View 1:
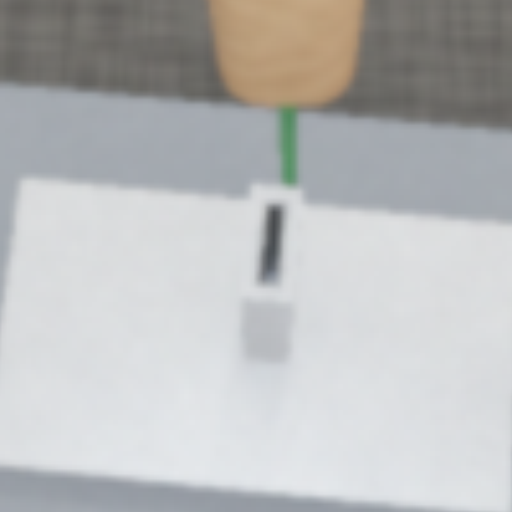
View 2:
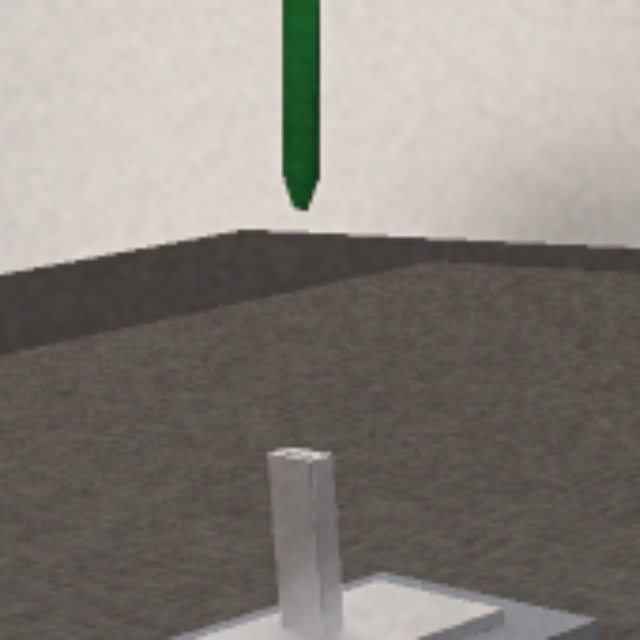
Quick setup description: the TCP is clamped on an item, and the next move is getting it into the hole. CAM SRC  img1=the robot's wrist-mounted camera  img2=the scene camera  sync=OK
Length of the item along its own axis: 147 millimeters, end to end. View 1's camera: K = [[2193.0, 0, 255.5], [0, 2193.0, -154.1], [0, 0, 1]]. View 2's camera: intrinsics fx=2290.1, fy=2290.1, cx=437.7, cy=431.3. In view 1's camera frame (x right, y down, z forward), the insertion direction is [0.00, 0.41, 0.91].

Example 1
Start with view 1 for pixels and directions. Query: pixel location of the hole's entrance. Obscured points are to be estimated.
(272, 242)
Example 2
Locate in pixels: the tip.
(288, 151)
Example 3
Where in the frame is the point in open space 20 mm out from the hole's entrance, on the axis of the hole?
(272, 206)
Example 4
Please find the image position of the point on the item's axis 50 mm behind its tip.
(287, 64)
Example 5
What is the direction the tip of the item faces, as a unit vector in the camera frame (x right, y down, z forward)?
[0.02, 0.30, 0.95]
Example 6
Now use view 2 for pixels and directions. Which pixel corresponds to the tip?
(300, 209)
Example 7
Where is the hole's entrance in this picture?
(300, 454)
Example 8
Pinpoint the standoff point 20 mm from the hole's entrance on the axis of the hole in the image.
(294, 375)
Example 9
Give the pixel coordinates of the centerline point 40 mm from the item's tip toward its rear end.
(301, 44)
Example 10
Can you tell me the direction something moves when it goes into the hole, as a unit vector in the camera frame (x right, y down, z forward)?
[0.06, 0.98, 0.21]
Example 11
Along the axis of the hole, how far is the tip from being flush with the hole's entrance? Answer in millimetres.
61 mm
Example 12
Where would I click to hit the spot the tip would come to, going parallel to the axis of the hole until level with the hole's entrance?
(317, 454)
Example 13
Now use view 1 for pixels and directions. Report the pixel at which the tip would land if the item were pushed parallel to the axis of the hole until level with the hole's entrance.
(283, 273)
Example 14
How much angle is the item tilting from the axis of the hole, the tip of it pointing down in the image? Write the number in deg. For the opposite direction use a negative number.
-7
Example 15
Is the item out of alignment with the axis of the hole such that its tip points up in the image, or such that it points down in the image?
Up
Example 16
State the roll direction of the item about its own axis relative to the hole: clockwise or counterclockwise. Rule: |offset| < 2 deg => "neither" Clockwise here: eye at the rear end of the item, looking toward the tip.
Counterclockwise
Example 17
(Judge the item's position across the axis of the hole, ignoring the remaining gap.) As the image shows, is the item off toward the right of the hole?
Yes
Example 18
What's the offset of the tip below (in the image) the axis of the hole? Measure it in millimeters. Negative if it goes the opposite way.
4
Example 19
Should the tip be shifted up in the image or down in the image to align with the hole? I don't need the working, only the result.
Up
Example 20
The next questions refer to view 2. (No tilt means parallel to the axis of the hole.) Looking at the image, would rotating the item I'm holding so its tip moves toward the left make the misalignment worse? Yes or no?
Yes
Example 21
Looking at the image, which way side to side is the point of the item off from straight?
Left
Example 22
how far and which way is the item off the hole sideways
4 mm right
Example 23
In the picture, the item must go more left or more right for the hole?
More left
